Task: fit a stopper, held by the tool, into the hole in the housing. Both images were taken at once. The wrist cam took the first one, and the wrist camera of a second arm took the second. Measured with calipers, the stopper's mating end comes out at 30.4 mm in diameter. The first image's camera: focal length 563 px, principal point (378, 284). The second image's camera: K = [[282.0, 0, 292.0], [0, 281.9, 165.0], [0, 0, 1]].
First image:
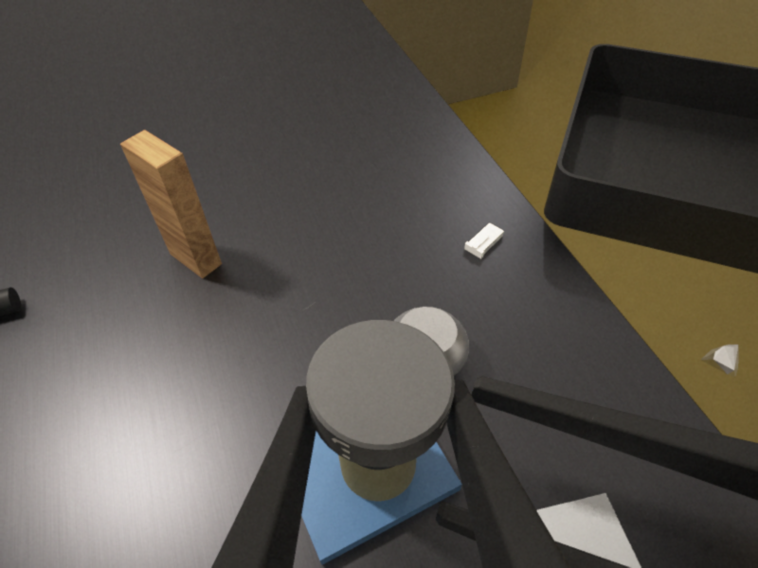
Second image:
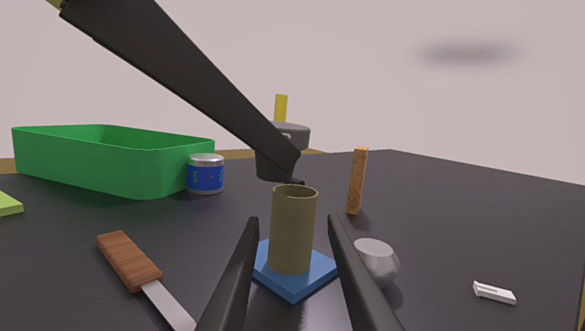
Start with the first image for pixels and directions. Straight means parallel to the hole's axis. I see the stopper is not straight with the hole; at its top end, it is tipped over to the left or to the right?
It is tipped to the right.
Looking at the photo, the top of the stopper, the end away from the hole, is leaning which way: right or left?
right
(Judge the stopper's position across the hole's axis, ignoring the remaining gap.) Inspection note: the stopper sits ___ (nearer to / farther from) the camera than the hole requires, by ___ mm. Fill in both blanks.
Nearer to, 18.2 mm
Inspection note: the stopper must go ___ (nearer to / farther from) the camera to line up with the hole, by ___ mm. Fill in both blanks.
Farther from, 18.2 mm
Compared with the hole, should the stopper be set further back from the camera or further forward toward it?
Further back
